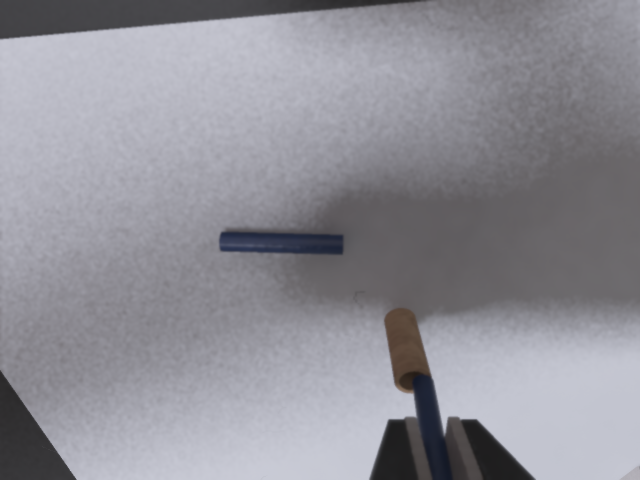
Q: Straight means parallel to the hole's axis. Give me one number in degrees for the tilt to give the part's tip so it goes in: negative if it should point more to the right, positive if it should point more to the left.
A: +3°

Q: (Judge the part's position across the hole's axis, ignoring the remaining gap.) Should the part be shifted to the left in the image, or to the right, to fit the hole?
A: It should be shifted to the left.

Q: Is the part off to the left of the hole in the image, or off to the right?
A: It's off to the right.

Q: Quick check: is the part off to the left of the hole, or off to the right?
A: It's off to the right.

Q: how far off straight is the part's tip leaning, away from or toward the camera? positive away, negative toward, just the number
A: +9°

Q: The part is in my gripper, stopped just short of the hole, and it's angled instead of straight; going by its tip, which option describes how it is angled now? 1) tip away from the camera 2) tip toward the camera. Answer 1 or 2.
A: 1

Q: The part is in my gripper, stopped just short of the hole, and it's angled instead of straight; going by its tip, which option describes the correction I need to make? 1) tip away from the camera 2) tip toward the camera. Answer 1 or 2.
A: 2
